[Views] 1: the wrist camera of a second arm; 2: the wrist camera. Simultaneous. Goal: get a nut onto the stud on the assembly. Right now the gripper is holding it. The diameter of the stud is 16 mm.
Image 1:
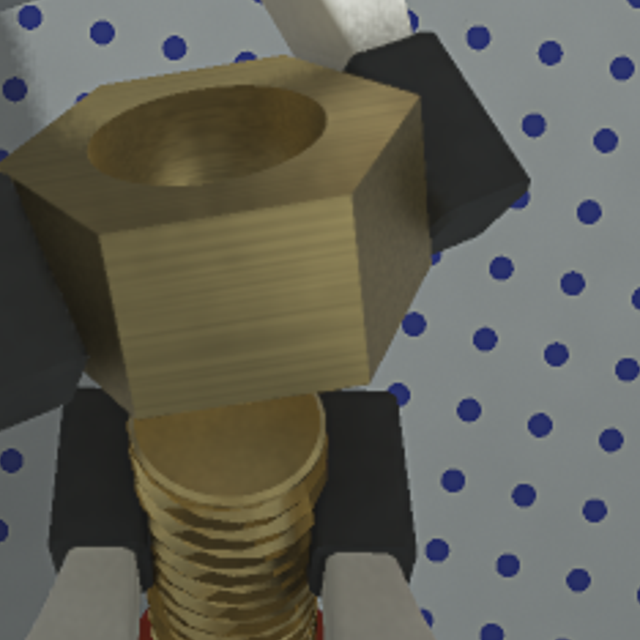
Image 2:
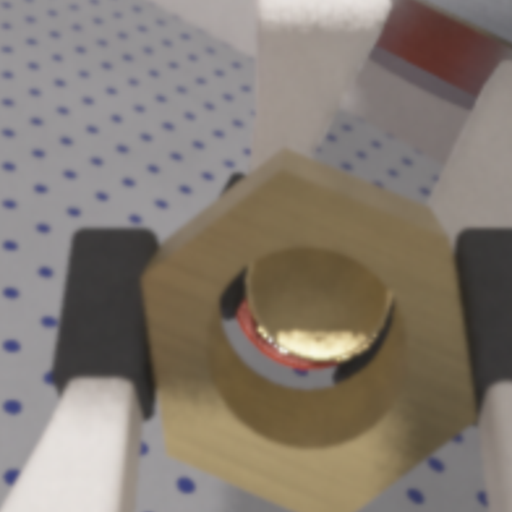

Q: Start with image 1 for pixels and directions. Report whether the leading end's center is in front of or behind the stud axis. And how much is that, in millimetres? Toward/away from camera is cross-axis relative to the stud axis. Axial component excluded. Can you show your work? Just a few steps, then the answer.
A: Leading end at (231, 299), stud at (226, 416)
Gap along the axis ≈ 10.7 mm
Pushed straight on, it lands at (233, 393)
Its miss has a component of 22.7 px away from the viewer
Scale that way ≈ 10.17 px/mm
Offset = 22.7 / 10.17 = 2.2 mm
Answer: behind, 2.2 mm
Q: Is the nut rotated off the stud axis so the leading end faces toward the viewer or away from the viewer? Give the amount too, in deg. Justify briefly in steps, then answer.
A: If it were straight, the nut would be seen about 44° from end-on
It's seen about 58° from end-on
Its rear end leans 58 - 44 = 14° away from the viewer, so its leading end points toward the viewer
Answer: toward, 14°
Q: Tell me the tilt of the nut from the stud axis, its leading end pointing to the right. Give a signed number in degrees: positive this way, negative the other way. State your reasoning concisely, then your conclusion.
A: Leading end at (231, 299)
10 mm back along its center line: (212, 177)
If it were straight, that would be at (228, 195)
The difference has a component of 15.4 px to the left
At about 14.52 px/mm, that's 15.4 / 14.52 = 1.1 mm
Its rear end leans asin(1.1 / 10) = 6° that way, so its leading end points to the right
Answer: 6
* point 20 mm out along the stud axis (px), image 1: (219, 225)
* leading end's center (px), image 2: (306, 301)
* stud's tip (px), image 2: (319, 283)
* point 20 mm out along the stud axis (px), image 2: (327, 282)
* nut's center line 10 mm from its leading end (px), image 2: (306, 334)
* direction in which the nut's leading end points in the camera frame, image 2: [0.08, 0.01, 1.00]
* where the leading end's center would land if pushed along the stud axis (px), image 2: (304, 299)
